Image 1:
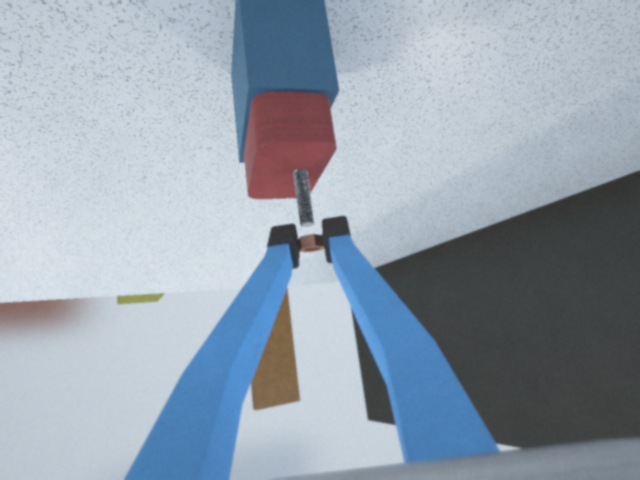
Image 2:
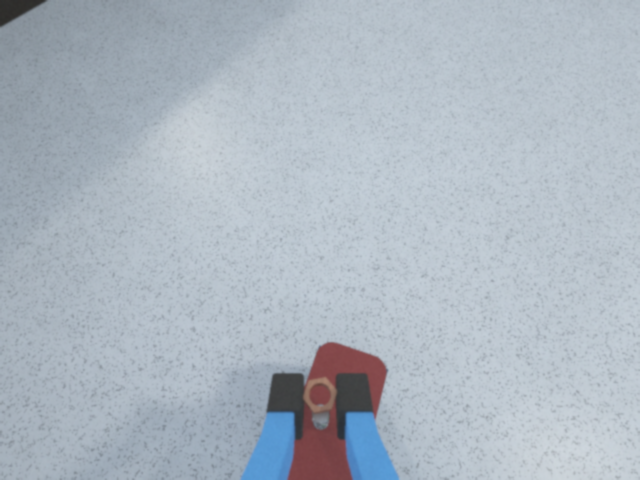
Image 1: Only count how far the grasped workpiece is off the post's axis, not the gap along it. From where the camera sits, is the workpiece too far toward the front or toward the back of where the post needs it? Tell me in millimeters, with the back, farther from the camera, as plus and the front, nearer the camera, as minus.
+4.6 mm
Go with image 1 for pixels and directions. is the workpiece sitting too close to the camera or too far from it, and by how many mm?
too far from the camera, 4.6 mm
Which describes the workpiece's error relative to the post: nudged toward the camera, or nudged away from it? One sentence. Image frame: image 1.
It's nudged away from the camera.
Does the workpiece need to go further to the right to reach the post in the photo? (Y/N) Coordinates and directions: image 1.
N
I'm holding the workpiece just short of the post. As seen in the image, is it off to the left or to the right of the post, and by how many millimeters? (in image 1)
To the right, 0.6 mm
